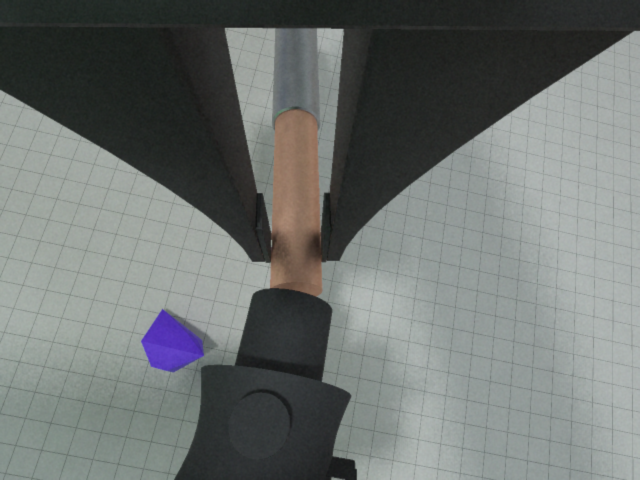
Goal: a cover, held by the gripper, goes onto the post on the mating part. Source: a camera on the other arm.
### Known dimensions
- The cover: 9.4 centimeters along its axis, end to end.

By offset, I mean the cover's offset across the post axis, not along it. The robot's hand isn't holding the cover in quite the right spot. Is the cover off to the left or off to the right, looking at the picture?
It's off to the left.
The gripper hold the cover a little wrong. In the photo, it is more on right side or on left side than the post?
Left side
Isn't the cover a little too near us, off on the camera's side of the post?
Yes
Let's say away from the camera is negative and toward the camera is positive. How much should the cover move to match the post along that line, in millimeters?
-7 mm
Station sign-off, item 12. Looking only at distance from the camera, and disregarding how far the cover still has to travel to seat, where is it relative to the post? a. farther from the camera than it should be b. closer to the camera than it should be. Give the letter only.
b
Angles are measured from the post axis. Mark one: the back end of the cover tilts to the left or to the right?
left
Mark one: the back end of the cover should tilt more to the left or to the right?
right
